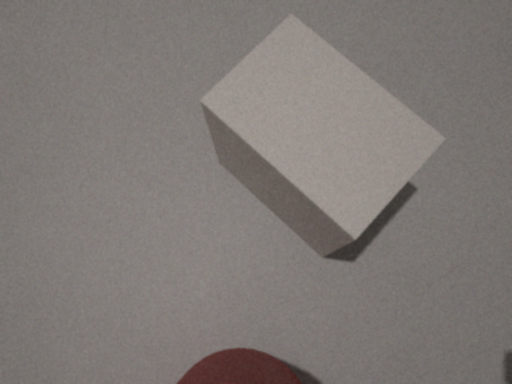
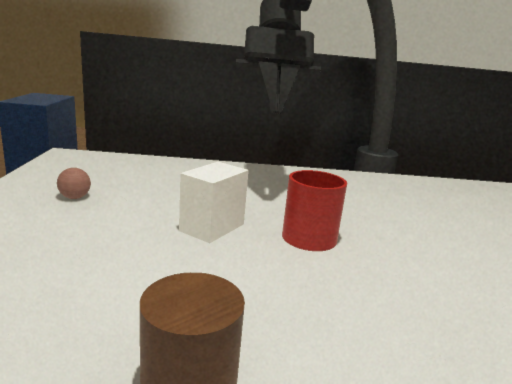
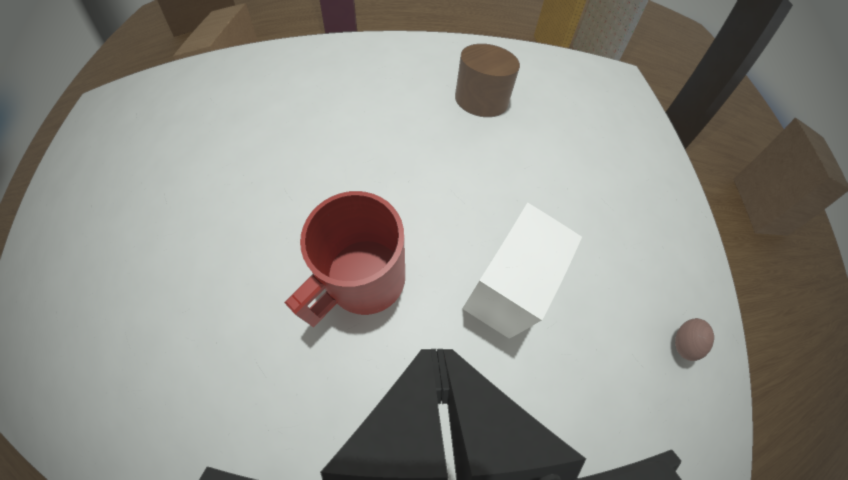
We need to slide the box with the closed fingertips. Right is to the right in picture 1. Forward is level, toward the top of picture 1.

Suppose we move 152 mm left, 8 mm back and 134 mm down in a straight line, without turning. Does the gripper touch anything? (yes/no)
yes
